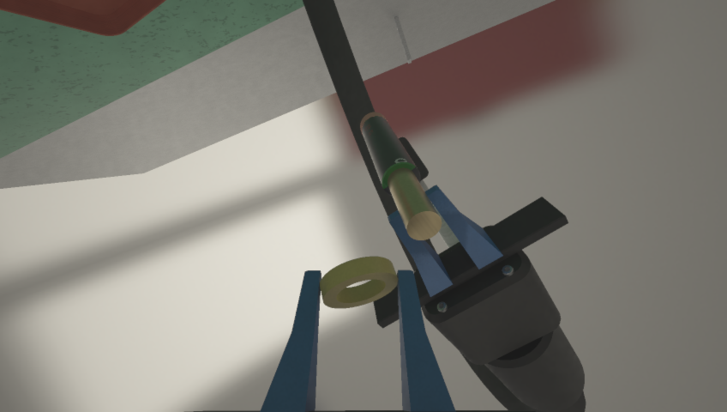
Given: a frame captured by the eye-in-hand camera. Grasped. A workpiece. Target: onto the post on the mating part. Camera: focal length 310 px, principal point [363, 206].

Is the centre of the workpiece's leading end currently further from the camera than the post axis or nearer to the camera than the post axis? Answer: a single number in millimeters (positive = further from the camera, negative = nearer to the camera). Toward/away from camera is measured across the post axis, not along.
8
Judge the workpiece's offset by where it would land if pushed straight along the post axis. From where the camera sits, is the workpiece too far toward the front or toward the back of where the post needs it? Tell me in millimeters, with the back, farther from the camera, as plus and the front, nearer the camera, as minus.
+8 mm
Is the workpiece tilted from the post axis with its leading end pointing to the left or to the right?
left
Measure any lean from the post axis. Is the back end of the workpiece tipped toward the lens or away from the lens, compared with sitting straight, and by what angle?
Away from the lens, 21°
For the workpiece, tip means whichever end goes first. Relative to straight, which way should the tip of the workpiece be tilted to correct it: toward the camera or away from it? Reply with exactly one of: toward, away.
away
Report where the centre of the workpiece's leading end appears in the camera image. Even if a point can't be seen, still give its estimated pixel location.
[356, 275]
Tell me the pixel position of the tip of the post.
[424, 226]
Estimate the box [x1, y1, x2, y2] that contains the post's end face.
[406, 211, 441, 240]
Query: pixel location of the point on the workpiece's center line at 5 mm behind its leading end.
[360, 288]
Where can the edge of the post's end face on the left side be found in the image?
[407, 231]
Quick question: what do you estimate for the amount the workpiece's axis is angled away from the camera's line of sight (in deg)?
66°
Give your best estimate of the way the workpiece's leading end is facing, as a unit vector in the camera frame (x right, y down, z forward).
[-0.27, -0.77, 0.58]
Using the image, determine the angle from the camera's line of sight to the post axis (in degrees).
40°
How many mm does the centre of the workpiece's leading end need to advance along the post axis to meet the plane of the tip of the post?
7 mm
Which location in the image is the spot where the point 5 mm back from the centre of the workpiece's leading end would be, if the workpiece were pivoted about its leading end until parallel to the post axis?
[358, 285]
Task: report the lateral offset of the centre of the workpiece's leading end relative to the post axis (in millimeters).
31 mm
